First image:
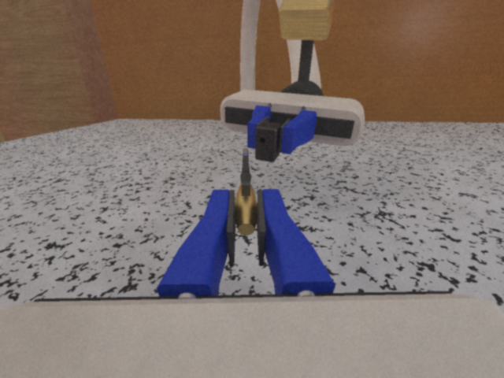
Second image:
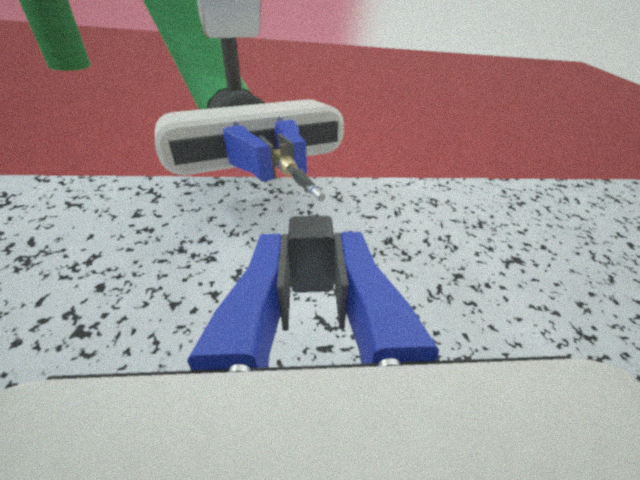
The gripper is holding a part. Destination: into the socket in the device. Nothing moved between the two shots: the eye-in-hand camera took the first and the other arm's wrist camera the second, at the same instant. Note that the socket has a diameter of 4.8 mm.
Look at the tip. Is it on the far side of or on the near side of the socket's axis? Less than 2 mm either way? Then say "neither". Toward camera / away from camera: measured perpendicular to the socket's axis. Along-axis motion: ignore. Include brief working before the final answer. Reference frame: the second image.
The second image: tip at [321, 197], socket at [317, 234]
The first image: tip at [245, 150], socket at [262, 140]
Let g be the gap along the axis, d the offset away from the second image's camera, and s the offset to the right in the second image
s ≈ 3.3 mm
In the second image it looks 18.3 mm out along the axis: 0.6 g - 0.8 d + 0.02 s = 18.3
In the first image it looks 13.1 mm out along the axis: 0.43 g + 0.73 d + 0.53 s = 13.1
Solving: g = 28.6 mm, d = -1.3 mm
Final answer: neither
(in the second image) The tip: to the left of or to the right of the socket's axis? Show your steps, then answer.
Tip at [321, 197], socket at [317, 234]
Gap along the axis ≈ 28.7 mm
Pushed straight in, it lands at [324, 231]
Its miss has a component of 7.8 px right
Scale that way ≈ 2.36 px/mm
Offset = 7.8 / 2.36 = 3.3 mm
Final answer: right
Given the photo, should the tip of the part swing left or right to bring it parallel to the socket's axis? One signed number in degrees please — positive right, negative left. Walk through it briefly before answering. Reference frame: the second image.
Tip at [321, 197]
50 mm back along its center line: [289, 167]
If it were straight, that would be at [318, 156]
The difference has a component of 29.8 px left
At about 1.62 px/mm, that's 29.8 / 1.62 = 18.4 mm
Its rear end leans asin(18.4 / 50) = 22° that way, so its tip points right
Final answer: -22
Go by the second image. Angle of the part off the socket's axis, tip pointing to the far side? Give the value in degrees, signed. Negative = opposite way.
-5
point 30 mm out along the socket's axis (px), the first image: [249, 154]
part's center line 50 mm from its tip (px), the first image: [245, 193]
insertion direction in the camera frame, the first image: [0.34, -0.47, 0.81]
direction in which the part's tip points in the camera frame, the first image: [-0.02, -0.59, 0.81]
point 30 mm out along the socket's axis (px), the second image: [315, 199]
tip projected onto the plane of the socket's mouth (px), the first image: [258, 138]
